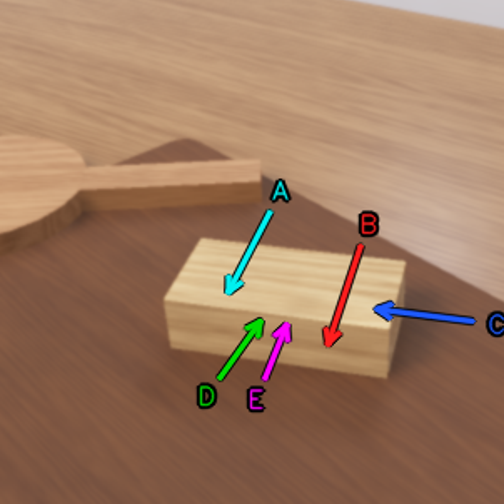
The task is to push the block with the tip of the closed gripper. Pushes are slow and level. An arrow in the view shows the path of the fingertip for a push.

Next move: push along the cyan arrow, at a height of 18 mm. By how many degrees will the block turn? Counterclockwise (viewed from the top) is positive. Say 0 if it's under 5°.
31
